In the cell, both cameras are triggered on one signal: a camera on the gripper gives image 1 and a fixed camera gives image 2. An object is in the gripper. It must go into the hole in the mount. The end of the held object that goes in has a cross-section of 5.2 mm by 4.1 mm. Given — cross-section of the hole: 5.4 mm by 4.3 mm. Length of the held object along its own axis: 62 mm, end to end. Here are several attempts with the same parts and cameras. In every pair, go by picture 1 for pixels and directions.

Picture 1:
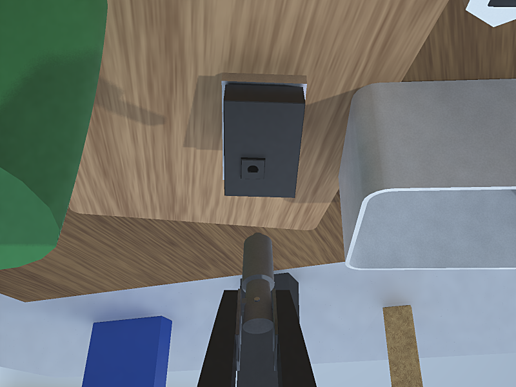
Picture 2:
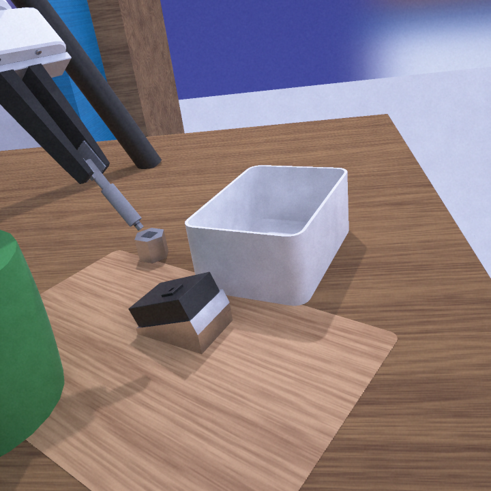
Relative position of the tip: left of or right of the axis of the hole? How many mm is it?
2.7 mm right
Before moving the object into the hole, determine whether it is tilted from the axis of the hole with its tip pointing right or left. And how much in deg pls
0°
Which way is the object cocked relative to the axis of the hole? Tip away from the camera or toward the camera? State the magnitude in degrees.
17° away
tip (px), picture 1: (257, 237)

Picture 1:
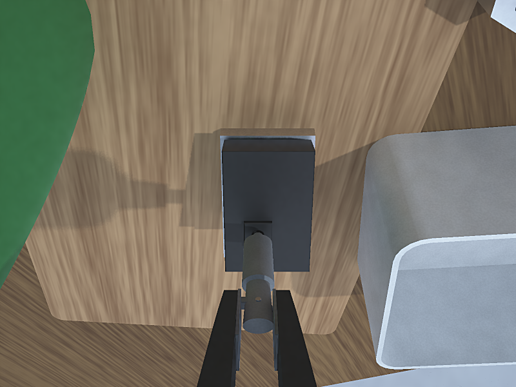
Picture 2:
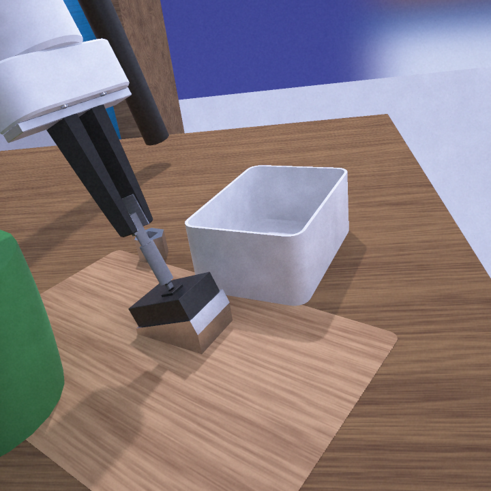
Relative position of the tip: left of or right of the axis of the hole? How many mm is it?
0.0 mm
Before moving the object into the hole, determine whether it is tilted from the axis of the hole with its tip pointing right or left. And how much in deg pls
0°
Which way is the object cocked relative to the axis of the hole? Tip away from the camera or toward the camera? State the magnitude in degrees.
0°
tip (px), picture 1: (257, 237)

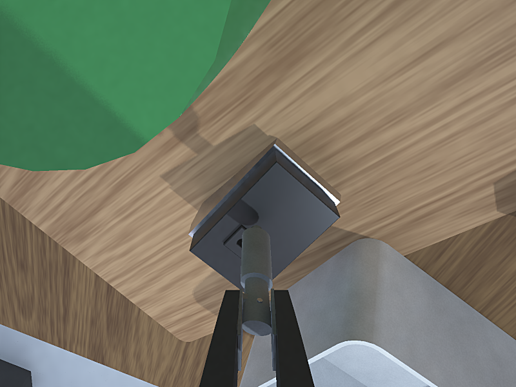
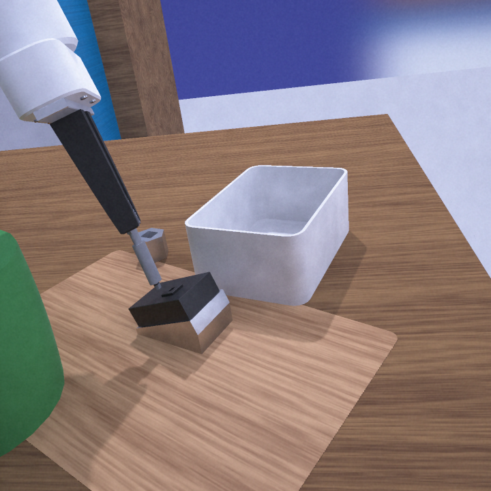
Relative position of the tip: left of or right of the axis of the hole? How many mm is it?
5.8 mm right
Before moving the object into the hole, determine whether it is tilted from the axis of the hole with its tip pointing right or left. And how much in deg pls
0°
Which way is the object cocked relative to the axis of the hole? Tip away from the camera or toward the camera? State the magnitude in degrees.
5° toward
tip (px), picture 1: (256, 229)

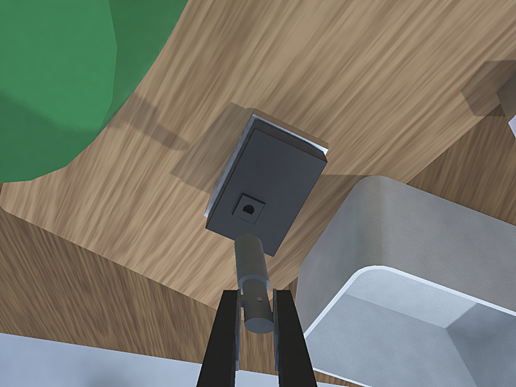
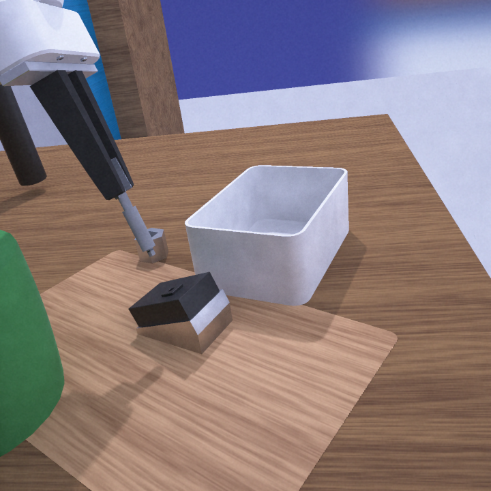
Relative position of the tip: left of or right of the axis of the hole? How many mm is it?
0.0 mm
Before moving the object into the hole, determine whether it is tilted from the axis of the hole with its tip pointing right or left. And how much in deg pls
5° left
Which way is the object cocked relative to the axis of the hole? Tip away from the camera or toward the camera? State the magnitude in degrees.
1° away
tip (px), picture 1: (247, 237)

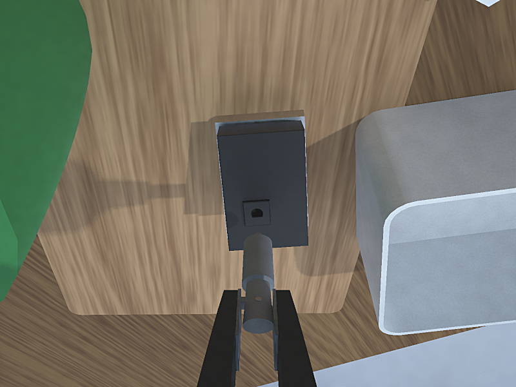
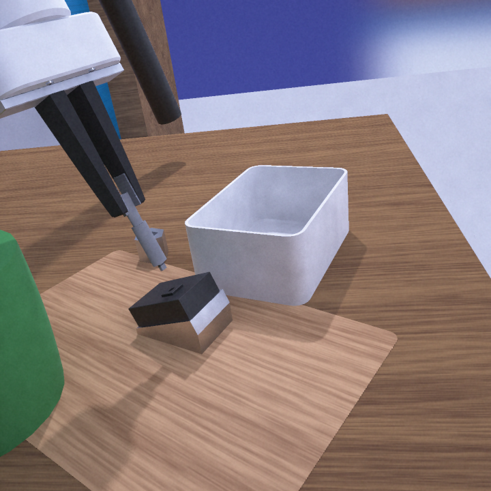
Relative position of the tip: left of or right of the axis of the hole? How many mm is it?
0.1 mm right
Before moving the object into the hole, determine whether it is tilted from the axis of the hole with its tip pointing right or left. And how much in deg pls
1° right
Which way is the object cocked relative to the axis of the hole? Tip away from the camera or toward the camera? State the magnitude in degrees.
0°
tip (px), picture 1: (257, 237)

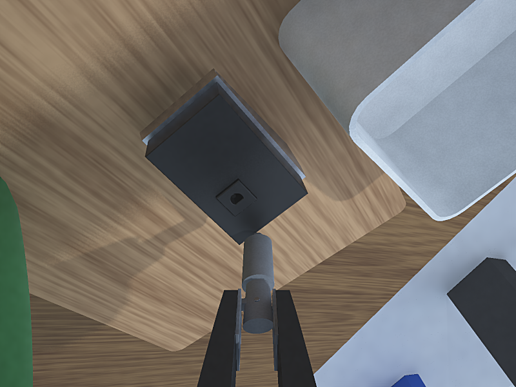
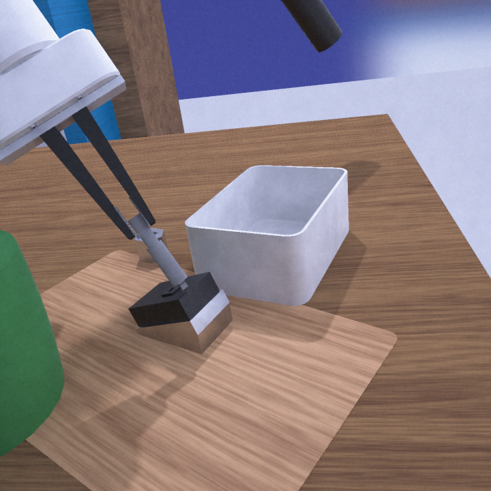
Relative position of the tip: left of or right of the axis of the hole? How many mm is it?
5.7 mm right
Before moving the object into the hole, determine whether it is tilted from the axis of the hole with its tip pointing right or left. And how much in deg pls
6° right
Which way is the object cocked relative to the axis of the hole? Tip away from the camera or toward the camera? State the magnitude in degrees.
7° away
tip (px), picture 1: (257, 237)
